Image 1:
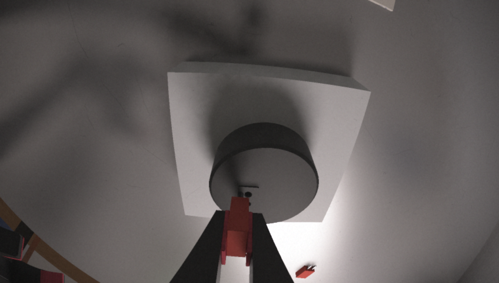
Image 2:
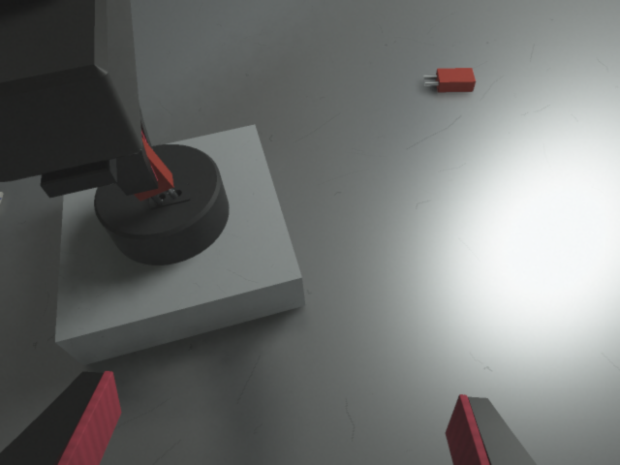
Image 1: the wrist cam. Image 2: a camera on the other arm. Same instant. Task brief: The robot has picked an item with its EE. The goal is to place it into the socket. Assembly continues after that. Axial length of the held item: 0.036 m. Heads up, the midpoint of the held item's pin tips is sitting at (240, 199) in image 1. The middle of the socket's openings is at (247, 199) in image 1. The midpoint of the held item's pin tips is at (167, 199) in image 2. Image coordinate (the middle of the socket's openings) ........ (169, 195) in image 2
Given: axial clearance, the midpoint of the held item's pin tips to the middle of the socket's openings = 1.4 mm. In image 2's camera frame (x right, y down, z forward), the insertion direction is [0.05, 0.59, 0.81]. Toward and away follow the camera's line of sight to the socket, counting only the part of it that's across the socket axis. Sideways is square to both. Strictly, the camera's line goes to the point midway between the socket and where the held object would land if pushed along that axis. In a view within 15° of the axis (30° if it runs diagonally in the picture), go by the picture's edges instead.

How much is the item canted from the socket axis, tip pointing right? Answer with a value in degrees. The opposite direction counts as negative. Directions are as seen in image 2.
12.7

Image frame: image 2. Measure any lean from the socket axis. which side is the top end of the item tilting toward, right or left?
left

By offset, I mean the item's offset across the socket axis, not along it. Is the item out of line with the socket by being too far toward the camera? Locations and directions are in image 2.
Yes

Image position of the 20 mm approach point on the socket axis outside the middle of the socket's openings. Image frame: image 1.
(246, 227)

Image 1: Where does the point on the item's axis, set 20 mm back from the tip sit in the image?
(238, 221)

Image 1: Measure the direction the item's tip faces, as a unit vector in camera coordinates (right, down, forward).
[0.01, -0.32, 0.95]

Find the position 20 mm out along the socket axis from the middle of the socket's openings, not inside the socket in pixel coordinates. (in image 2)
(156, 166)

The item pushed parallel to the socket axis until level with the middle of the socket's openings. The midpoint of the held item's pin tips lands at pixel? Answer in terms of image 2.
(168, 201)

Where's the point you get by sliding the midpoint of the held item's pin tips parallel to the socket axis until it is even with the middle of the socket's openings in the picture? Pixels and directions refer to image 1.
(240, 198)

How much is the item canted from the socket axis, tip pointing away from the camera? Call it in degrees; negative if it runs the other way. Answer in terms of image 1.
12.9

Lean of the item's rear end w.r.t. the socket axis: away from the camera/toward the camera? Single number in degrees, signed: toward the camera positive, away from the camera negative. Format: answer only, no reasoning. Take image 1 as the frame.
12.9

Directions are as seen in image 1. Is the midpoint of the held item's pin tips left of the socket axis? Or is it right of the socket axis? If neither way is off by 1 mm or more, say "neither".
left

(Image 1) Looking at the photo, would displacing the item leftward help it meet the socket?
No
